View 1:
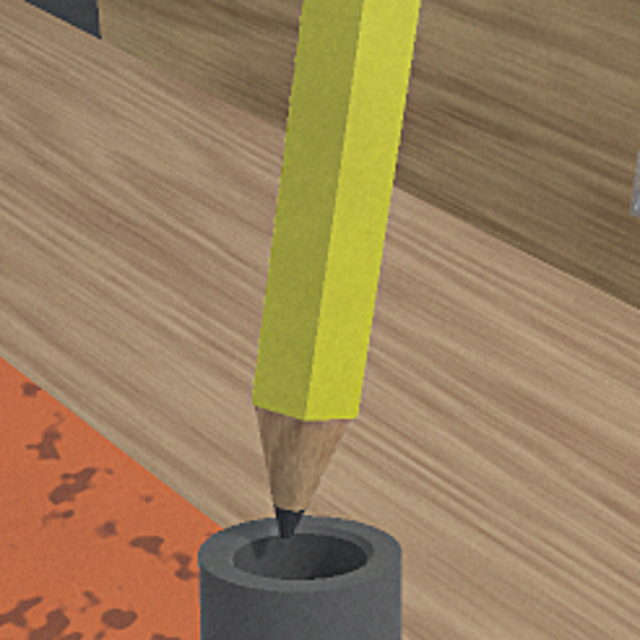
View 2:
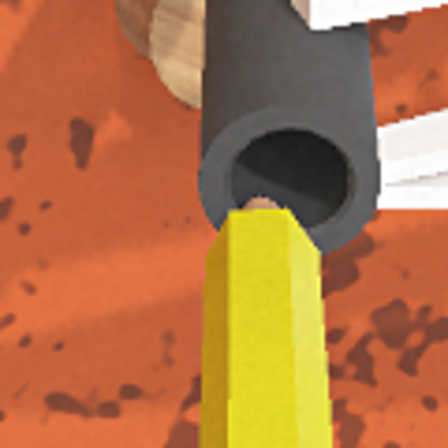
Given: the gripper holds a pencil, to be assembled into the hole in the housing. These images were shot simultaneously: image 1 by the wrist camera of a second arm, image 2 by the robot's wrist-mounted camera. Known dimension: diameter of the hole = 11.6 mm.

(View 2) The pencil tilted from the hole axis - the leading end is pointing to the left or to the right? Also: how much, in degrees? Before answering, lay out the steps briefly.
Leading end at [260, 198]
30 mm back along its center line: [263, 343]
If it were straight, that would be at [261, 387]
The difference has a component of 2.8 px to the right
At about 11.8 px/mm, that's 2.8 / 11.8 = 0.2 mm
Its rear end leans asin(0.2 / 30) = 0° that way
So: 0 degrees
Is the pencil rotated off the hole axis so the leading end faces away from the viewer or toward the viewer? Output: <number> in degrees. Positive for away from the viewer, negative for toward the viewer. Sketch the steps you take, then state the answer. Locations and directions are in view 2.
If it were straight, the pencil would be seen about 32° from end-on
It's seen about 24° from end-on
Its rear end leans 32 - 24 = 8° toward the viewer, so its leading end points away from the viewer
So: 8
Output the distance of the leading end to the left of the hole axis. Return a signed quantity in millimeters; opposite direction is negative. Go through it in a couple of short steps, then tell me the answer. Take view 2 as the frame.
Leading end at [260, 198], hole at [289, 184]
Gap along the axis ≈ 0.2 mm
Pushed straight in, it lands at [260, 197]
Its miss has a component of 29.6 px to the left
Scale that way ≈ 10.39 px/mm
Offset = 29.6 / 10.39 = 2.8 mm
So: 2.8
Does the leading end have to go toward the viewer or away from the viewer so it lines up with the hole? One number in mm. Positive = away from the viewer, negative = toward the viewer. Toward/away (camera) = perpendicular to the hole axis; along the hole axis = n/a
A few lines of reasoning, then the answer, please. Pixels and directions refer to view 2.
View 2: leading end at [260, 198], hole at [289, 184]
View 1: leading end at [285, 536], hole at [299, 551]
Let g be the gap along the axis, d the offset away from view 2's camera, and s the offset to the right in view 2
s ≈ -2.8 mm
In view 2 it looks 1.2 mm out along the axis: 0.53 g + 0.85 d + 0.01 s = 1.2
In view 1 it looks 1.3 mm out along the axis: 0.93 g + 0.01 d - 0.37 s = 1.3
Solving: g = 0.3 mm, d = 1.3 mm
So: -1.3
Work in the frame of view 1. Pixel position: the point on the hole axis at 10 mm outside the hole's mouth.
[298, 440]
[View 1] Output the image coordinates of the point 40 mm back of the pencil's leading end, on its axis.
[349, 77]
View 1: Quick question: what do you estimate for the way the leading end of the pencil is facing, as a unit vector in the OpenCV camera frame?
[-0.13, 0.95, 0.30]
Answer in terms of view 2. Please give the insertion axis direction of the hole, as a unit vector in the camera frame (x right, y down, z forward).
[0.02, -0.57, 0.82]
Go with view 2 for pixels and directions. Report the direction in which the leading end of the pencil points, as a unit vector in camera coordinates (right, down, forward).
[0.02, -0.45, 0.89]
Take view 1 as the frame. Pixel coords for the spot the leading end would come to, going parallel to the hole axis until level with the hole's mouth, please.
[285, 539]
